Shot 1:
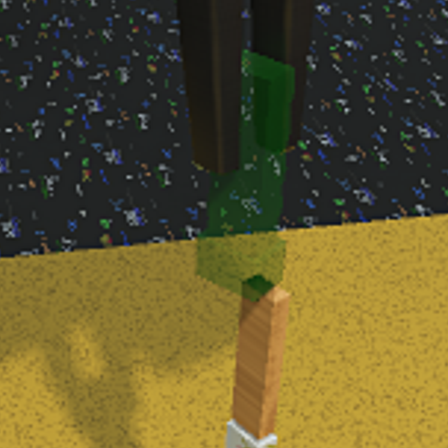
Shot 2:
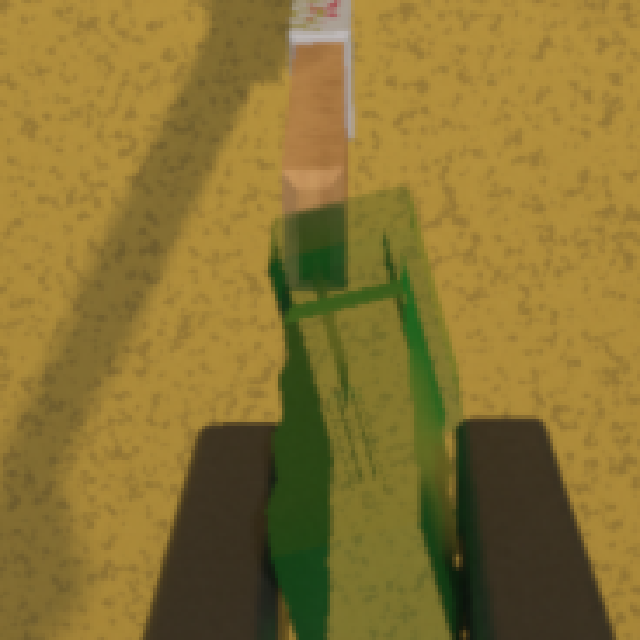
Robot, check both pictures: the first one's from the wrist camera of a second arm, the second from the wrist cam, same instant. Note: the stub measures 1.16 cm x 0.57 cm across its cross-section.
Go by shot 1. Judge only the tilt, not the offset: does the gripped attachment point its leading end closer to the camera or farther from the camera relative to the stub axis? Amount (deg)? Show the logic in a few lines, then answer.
If it were straight, the gripped attachment would be seen about 54° from end-on
It's seen about 54° from end-on
Its tail end leans 54 - 54 = 0°
Final answer: 0 degrees
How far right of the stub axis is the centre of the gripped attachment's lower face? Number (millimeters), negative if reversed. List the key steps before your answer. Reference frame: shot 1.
Leading end at [238, 277], stub at [266, 283]
Gap along the axis ≈ 0.6 mm
Pushed straight on, it lands at [238, 279]
Its miss has a component of 28.4 px left
Scale that way ≈ 3.98 px/mm
Offset = 28.4 / 3.98 = 7.1 mm
Final answer: -7.1
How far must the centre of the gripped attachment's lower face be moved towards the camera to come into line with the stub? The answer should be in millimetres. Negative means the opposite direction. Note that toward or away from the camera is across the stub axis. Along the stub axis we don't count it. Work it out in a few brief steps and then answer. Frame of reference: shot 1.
Shot 1: leading end at [238, 277], stub at [266, 283]
Shot 2: leading end at [365, 295], stub at [314, 235]
Let g be the gap along the axis, d the offset away from shot 1's camera, and s the offset to the right in shot 1
s ≈ -7.1 mm
In shot 1 it looks 0.9 mm out along the axis: 0.81 g + 0.59 d + 0.01 s = 0.9
In shot 2 it looks 4.9 mm across the axis (right is positive): -0.66 d - 0.76 s = 4.9
Solving: g = 0.7 mm, d = 0.8 mm
Final answer: 0.8
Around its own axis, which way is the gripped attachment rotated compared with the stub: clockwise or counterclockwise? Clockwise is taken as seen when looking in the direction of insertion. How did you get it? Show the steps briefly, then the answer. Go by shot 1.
Across its leading end, its midline runs from [208, 263] to [269, 291]
Matched to the stub, that would run from [214, 259] to [264, 295]
So it's rolled about 13° counterclockwise
Final answer: Counterclockwise
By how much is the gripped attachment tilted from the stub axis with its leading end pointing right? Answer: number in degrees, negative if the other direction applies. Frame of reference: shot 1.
0
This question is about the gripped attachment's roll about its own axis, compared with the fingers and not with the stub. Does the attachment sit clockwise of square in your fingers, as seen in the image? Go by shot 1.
No
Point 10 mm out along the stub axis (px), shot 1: [270, 250]
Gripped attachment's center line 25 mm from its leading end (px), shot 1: [245, 192]
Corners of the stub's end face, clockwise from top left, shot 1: [250, 277], [259, 273], [282, 289], [274, 293]
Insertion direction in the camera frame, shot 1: [-0.04, 0.80, 0.60]
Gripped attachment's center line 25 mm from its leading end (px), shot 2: [367, 412]
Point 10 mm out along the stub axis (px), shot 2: [312, 274]
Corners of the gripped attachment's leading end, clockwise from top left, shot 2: [269, 216], [408, 182], [459, 373], [322, 406]
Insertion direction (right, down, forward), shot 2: [0.01, -0.15, 0.99]
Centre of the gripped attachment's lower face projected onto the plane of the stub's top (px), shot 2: [365, 292]
